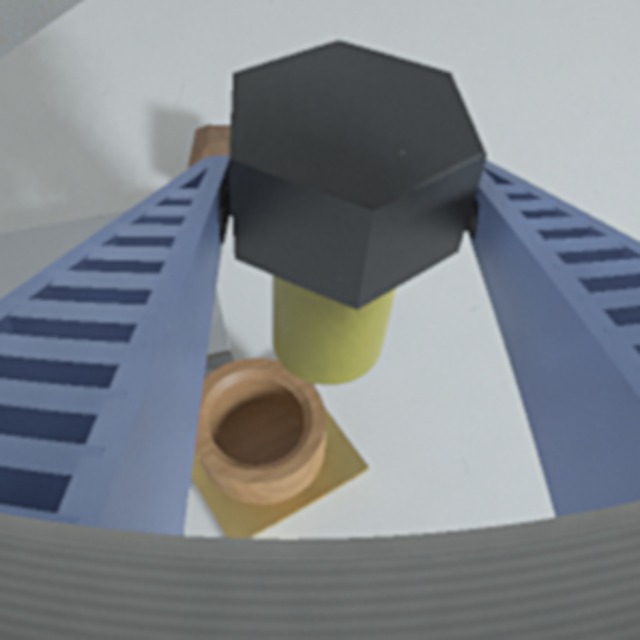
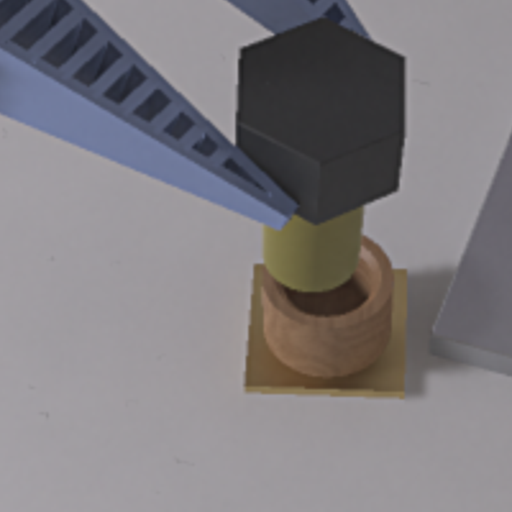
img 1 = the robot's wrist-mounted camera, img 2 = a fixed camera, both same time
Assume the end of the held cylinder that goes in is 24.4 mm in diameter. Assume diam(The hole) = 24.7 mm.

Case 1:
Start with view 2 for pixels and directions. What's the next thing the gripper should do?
Swing the held cylinder's tail end 2° left and 5° farther from the camera, pivoting on its leading end. Shift the held cylinder 4.4 mm right and 18.1 mm farther from the camera. Then slide it straight in.
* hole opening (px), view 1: (256, 418)
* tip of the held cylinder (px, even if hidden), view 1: (327, 340)
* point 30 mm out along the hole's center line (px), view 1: (245, 367)
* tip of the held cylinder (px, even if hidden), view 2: (310, 254)
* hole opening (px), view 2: (327, 276)
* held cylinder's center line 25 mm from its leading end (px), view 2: (314, 192)
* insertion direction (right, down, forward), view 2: [-0.03, 0.57, 0.82]
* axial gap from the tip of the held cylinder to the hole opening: 29.9 mm
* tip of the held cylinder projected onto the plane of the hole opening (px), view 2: (311, 329)
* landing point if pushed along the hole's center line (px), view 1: (325, 395)
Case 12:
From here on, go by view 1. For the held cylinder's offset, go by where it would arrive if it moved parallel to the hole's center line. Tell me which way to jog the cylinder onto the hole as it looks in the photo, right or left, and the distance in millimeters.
Left, 17.9 millimeters
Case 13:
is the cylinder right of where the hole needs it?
yes
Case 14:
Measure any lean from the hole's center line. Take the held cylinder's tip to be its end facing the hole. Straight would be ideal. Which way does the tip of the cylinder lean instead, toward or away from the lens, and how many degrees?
Toward the lens, 5°
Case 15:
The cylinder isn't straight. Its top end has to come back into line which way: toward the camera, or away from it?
toward
